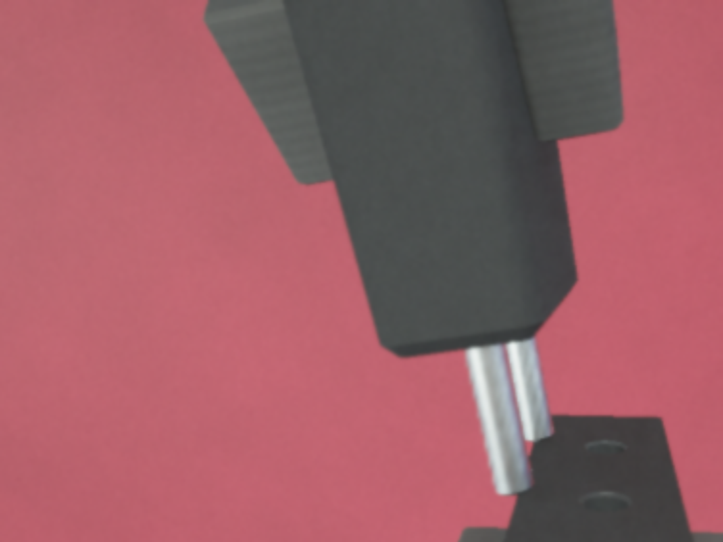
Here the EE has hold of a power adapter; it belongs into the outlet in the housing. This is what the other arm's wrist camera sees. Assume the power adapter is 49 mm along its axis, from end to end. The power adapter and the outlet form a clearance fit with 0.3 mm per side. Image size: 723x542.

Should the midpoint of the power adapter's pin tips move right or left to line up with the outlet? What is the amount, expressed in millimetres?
Right, 9.4 mm

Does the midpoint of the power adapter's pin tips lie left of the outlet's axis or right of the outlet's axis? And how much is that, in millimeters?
Left, 9.4 mm

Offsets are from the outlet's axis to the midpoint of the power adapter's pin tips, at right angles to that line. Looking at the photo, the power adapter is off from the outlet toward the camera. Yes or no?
No

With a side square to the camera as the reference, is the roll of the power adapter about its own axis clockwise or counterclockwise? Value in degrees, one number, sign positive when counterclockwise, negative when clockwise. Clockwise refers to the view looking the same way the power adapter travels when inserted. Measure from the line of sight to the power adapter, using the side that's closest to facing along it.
-12

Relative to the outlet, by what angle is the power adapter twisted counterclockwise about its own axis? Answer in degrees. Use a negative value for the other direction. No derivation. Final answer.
-3

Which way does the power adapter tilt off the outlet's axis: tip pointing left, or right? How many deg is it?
Right, 9°

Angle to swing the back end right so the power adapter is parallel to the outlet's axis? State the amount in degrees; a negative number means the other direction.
+9

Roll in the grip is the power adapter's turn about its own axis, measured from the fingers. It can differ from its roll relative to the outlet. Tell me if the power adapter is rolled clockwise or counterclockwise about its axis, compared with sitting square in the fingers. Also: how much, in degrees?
0°

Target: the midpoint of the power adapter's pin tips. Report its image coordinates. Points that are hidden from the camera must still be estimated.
(528, 461)

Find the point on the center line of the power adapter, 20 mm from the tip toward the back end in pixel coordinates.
(493, 287)

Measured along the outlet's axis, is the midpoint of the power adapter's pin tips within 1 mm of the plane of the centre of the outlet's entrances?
Yes

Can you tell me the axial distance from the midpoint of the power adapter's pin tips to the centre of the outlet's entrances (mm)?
0.4 mm

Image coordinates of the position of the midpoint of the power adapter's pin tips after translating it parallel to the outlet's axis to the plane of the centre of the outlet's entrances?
(528, 465)
